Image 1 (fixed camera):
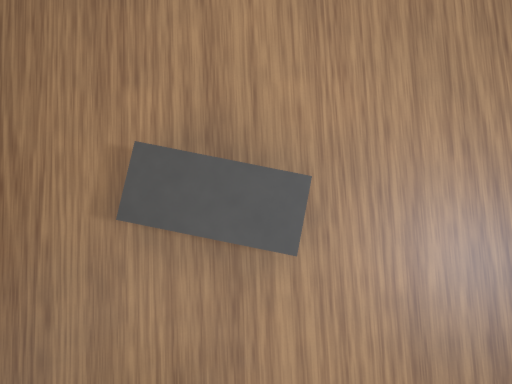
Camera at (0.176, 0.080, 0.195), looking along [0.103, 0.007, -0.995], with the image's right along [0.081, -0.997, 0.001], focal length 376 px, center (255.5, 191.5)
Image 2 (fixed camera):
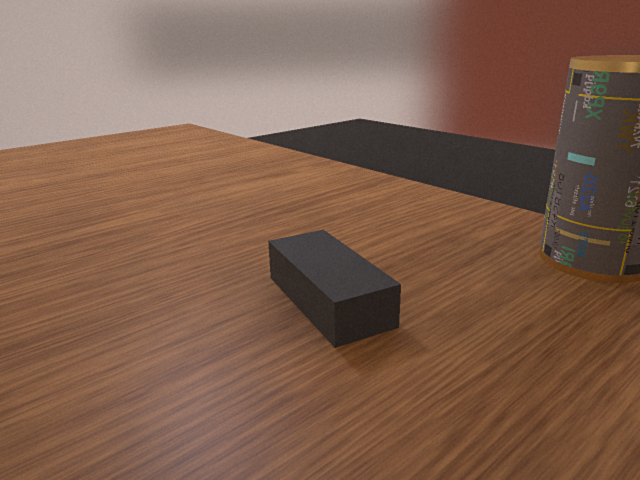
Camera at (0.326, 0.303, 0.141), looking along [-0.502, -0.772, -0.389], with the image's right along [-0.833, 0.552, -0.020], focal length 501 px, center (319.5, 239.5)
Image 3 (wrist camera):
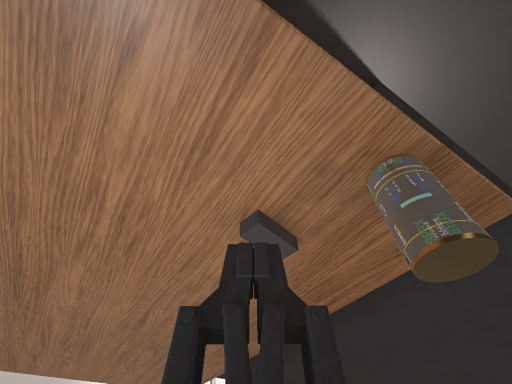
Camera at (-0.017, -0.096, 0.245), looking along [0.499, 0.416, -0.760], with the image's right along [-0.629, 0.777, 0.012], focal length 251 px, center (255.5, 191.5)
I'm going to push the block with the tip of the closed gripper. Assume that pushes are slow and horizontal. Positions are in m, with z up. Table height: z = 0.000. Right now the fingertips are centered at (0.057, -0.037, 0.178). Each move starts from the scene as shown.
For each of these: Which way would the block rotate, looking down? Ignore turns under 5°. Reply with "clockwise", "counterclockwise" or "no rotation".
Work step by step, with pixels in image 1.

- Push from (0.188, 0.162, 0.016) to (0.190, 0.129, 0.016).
Center of mass: (217, 200)
Path: (87, 190) to (156, 191)
Looking along the push, its line passes 0.003 m left of the center of mass.
That leaves almost no lever to turn it.
Answer: no rotation

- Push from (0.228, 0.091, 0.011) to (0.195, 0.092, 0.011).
Center of mass: (217, 200)
Path: (242, 124) to (234, 188)
Looking along the push, its line passes 0.008 m left of the center of mass.
Pushing on the left turns it clockwise.
Answer: clockwise

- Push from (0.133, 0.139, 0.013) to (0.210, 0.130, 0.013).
Center of mass: (217, 200)
Path: (123, 310) to (159, 153)
Looking along the push, its line passes 0.033 m left of the center of mass.
Pushing on the left turns it clockwise.
Answer: clockwise

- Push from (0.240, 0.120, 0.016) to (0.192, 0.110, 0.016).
Center of mass: (217, 200)
Path: (183, 93) to (195, 192)
Looking along the push, its line passes 0.009 m right of the center of mass.
Pushing on the right turns it counterclockwise.
Answer: counterclockwise

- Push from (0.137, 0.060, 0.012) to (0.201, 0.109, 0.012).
Center of mass: (217, 200)
Path: (290, 315) to (201, 173)
The line of the push goes through the center of mass.
The fingertip meets that side 44° from head-on, so it slides along it, and the force ends up right of the center of mass.
That turns it counterclockwise.
Answer: counterclockwise
